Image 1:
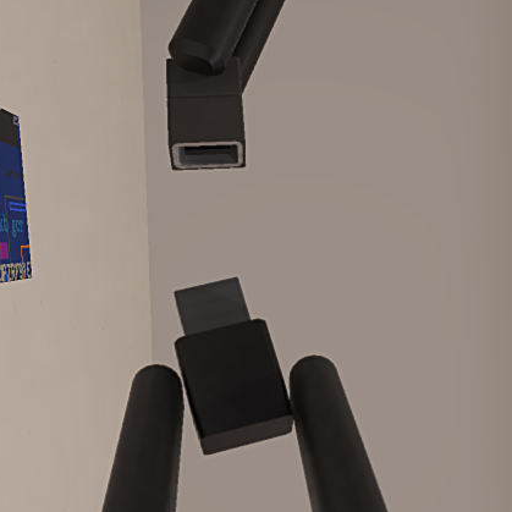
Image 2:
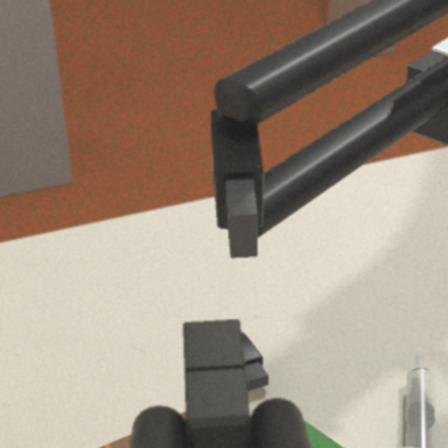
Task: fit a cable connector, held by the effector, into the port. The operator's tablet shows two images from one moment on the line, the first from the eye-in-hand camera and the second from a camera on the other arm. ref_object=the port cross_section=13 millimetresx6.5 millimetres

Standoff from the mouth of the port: 37.8 mm
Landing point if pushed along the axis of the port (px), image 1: (199, 131)
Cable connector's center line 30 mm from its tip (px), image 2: (233, 139)
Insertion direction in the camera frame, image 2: [0.11, 0.70, -0.70]
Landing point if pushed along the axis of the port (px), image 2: (257, 360)
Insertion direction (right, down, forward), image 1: [-0.09, -0.91, 0.41]
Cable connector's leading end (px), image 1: (206, 290)
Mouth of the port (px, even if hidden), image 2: (213, 356)
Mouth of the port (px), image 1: (207, 155)
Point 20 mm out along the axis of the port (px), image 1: (211, 233)

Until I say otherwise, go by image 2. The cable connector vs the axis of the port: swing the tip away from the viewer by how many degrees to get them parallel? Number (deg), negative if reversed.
-11.6

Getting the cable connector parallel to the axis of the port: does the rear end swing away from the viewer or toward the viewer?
Away
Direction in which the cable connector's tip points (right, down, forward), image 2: [0.11, 0.83, -0.55]
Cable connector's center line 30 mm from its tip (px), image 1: (247, 435)
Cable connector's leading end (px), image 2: (243, 237)
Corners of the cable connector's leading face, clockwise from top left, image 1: (173, 290), (237, 275), (238, 290), (175, 305)

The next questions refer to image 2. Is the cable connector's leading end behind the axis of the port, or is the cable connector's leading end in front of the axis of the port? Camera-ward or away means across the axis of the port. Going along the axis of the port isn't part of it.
Behind

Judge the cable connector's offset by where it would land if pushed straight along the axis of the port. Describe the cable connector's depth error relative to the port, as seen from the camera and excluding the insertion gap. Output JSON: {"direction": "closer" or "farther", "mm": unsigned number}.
{"direction": "farther", "mm": 1.6}

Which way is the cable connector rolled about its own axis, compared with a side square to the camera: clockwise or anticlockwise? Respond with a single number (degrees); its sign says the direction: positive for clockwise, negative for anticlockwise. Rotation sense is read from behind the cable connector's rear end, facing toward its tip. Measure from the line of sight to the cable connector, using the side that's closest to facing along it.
-3.4
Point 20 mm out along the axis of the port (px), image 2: (209, 287)
